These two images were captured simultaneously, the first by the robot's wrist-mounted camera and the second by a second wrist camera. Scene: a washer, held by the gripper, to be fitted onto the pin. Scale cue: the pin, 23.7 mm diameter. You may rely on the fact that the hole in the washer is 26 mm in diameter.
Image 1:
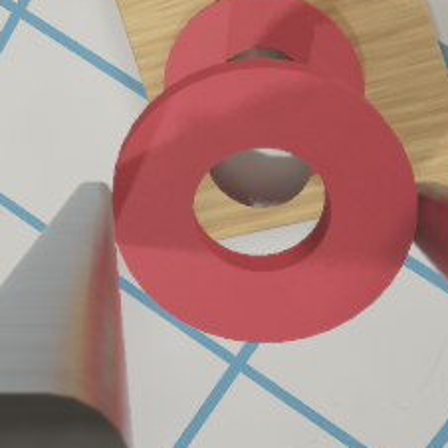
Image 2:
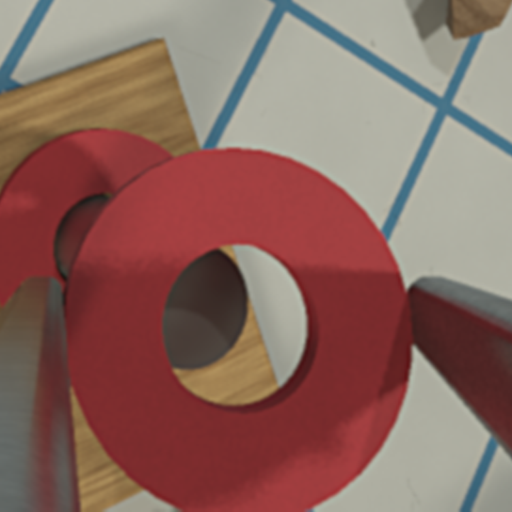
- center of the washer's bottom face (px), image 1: [257, 196]
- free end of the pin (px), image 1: [258, 155]
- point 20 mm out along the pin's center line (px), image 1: [256, 191]
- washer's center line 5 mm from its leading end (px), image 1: [261, 210]
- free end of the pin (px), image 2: [191, 305]
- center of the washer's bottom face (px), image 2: [231, 322]
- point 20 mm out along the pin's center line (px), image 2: [239, 338]
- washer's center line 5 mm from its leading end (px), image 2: [240, 327]
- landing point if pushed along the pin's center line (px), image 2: [190, 295]
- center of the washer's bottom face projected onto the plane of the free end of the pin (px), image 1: [259, 164]
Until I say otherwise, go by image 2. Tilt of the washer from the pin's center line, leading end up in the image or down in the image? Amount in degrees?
7.2 degrees down
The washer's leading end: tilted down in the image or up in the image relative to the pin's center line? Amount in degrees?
7.2 degrees down
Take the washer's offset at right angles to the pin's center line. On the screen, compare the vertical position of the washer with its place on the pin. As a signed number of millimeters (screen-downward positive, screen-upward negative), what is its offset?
-1.9 mm
